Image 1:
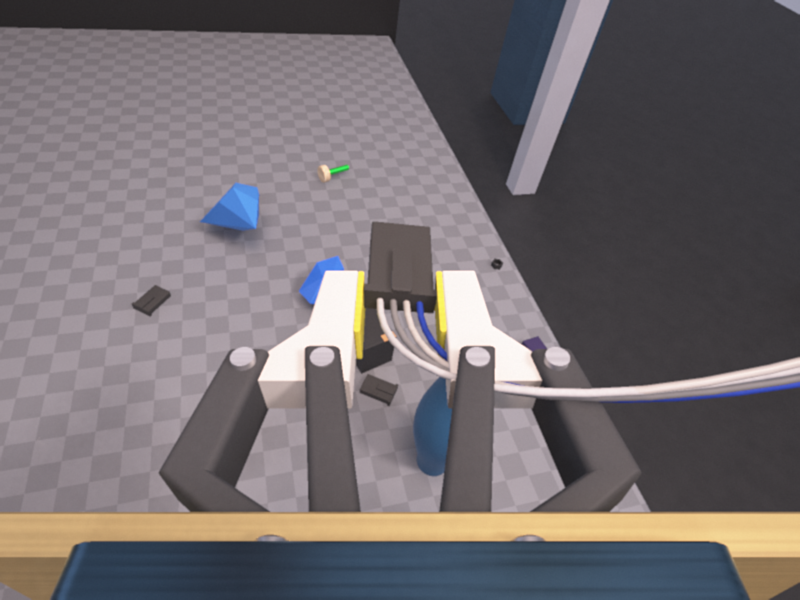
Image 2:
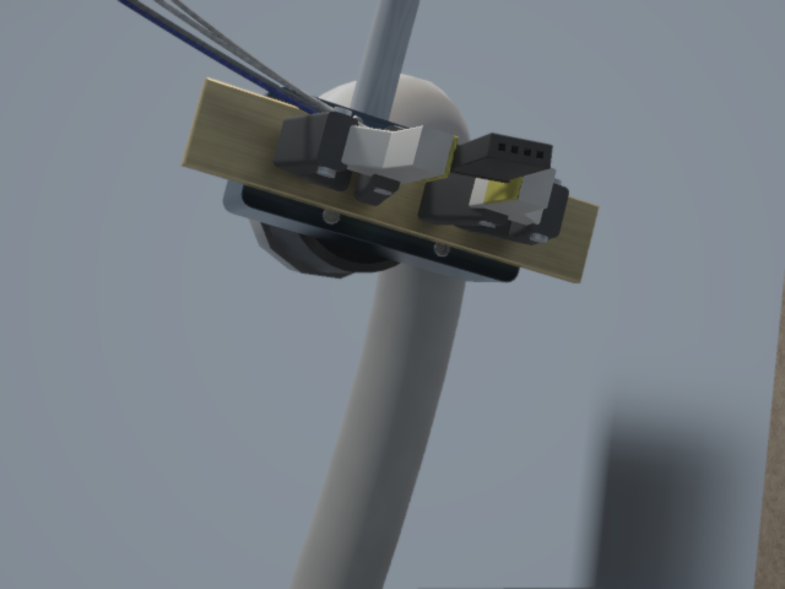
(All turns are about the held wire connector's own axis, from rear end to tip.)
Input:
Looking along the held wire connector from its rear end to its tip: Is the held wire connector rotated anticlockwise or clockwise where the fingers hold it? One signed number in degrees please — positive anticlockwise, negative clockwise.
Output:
-7
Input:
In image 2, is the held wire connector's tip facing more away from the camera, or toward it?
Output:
toward
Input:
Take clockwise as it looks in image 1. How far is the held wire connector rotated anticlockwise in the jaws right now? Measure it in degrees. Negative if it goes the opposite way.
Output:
-7
